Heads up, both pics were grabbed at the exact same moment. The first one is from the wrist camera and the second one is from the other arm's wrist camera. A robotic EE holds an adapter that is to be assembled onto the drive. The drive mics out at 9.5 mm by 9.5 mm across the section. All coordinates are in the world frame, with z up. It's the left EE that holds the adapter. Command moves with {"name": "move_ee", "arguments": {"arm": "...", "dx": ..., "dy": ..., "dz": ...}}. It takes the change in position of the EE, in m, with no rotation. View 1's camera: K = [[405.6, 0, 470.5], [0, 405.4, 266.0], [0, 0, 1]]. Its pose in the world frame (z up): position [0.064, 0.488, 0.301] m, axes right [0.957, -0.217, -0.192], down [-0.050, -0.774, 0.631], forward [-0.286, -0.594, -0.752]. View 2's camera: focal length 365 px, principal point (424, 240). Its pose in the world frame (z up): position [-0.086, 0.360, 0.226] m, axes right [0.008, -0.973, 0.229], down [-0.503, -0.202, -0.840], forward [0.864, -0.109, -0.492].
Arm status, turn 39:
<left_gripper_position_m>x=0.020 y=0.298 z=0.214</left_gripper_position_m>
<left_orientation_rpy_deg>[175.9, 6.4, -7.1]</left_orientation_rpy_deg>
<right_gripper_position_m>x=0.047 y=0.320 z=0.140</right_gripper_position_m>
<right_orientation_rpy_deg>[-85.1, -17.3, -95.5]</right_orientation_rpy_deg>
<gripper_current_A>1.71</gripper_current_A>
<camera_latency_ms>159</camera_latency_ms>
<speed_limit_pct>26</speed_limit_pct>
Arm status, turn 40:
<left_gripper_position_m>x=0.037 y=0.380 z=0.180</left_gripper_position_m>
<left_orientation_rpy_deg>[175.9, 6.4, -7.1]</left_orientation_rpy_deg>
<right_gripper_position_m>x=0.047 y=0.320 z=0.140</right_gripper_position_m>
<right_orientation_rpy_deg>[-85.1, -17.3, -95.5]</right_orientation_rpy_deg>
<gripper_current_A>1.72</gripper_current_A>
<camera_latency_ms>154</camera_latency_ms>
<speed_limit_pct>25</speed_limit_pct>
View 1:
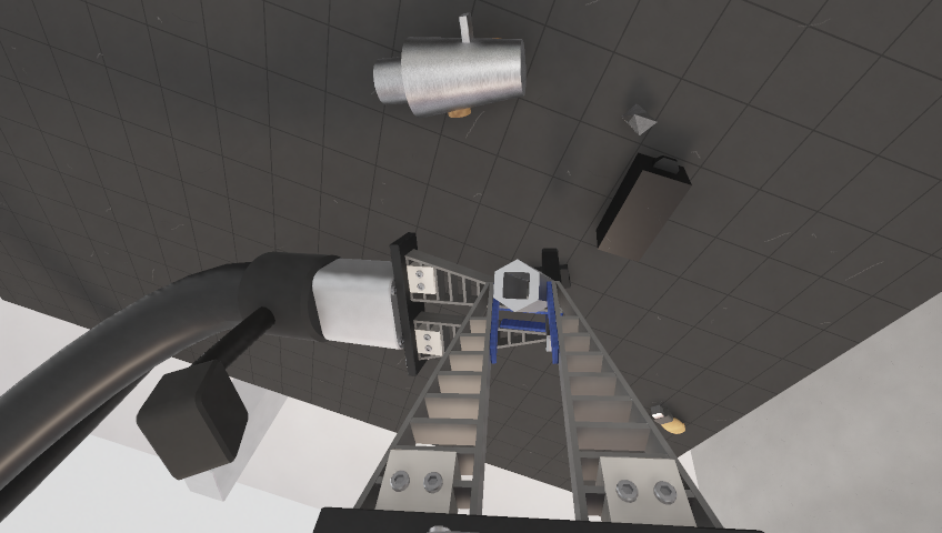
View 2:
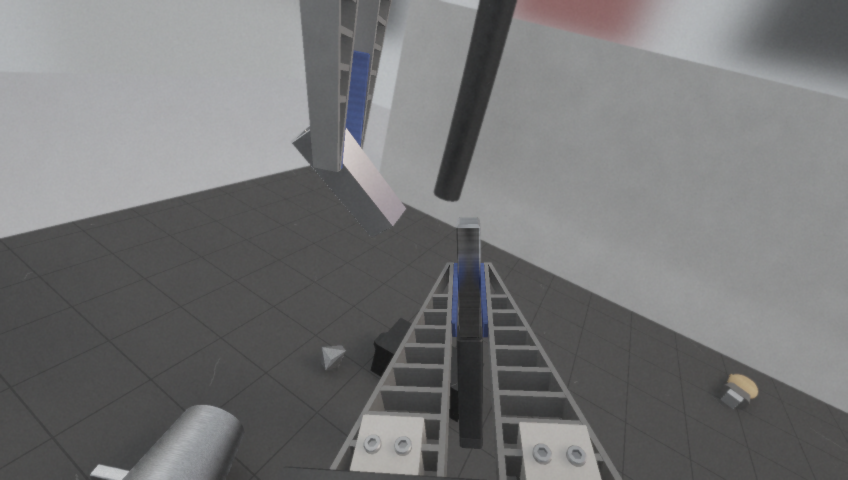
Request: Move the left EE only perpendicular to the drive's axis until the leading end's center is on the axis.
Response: {"name": "move_ee", "arguments": {"arm": "left", "dx": 0.006, "dy": -0.031, "dz": 0.009}}
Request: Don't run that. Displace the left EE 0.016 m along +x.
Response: {"name": "move_ee", "arguments": {"arm": "left", "dx": 0.016, "dy": 0.000, "dz": 0.000}}
